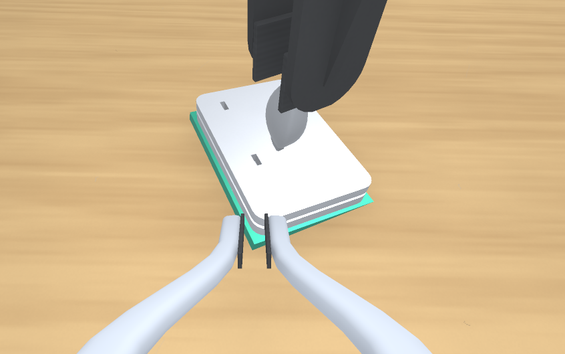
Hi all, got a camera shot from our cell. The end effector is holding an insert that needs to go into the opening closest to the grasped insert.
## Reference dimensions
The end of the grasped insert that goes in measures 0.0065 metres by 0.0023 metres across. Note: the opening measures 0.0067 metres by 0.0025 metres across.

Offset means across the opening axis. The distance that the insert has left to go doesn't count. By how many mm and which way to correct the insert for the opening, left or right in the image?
7.3 mm left
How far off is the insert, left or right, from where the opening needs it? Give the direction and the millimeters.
7.3 mm right
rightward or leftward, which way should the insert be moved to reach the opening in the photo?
leftward
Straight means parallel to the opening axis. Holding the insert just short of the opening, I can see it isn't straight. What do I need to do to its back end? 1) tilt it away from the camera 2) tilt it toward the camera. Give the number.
1
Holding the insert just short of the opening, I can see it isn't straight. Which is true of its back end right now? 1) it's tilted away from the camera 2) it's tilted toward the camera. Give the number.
2
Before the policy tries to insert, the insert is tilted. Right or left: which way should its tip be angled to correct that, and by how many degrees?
Right, 3 degrees
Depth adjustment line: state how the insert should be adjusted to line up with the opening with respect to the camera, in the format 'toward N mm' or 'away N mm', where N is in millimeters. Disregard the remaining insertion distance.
away 4.1 mm
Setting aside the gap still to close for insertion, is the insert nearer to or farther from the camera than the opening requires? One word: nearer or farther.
nearer
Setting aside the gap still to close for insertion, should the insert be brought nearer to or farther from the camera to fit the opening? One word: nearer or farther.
farther
